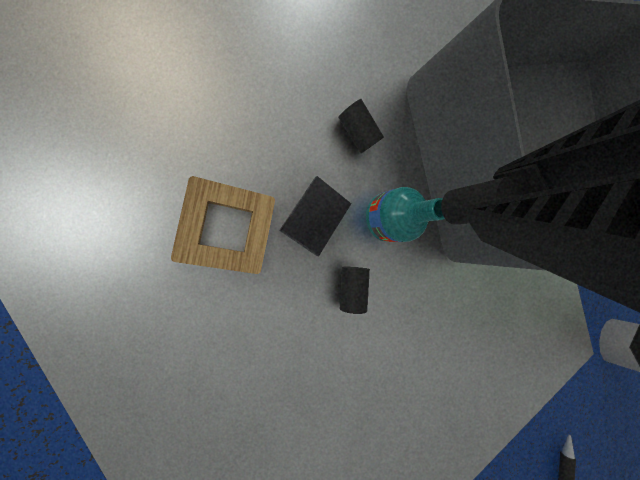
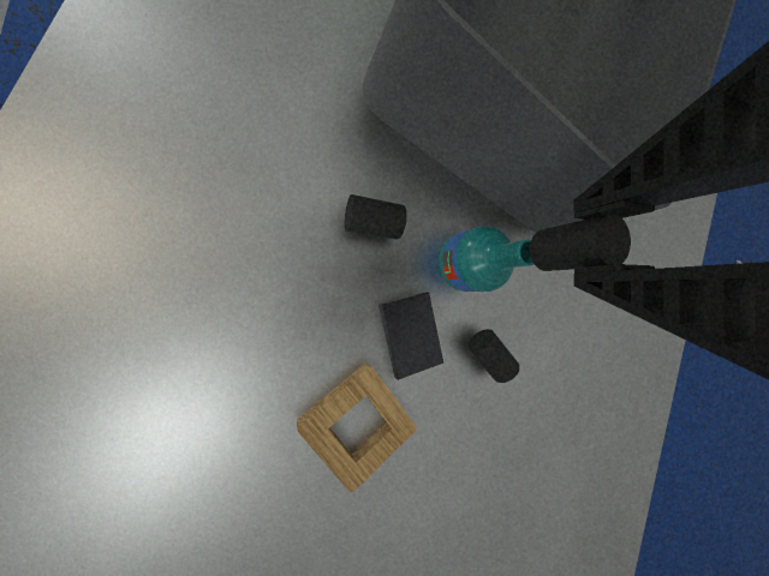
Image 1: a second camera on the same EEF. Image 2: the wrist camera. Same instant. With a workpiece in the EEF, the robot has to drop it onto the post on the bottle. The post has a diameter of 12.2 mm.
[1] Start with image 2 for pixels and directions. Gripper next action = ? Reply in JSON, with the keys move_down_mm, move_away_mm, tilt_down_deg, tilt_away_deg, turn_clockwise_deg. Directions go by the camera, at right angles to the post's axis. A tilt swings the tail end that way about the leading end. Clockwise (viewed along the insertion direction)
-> {"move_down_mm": 0.0, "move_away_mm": -0.3, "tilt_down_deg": 0, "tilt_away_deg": 0, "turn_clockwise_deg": 0}
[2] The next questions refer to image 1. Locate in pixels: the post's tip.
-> [441, 208]
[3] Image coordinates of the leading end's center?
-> [454, 207]
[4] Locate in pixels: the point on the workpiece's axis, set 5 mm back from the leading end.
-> [462, 205]
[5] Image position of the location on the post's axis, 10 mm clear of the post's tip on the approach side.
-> [456, 206]
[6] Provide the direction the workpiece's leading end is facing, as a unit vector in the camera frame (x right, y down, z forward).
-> [-0.35, 0.00, 0.94]
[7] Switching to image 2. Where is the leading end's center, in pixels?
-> [545, 250]
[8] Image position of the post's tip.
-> [529, 252]
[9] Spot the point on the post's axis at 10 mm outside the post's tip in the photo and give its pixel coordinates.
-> [548, 249]
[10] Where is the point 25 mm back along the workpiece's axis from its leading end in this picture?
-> [605, 241]
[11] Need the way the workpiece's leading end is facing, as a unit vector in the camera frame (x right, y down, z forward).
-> [-0.35, 0.00, 0.94]
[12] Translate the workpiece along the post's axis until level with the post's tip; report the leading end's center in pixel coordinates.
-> [529, 252]
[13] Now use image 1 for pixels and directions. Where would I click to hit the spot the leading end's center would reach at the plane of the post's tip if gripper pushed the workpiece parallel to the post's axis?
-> [441, 209]
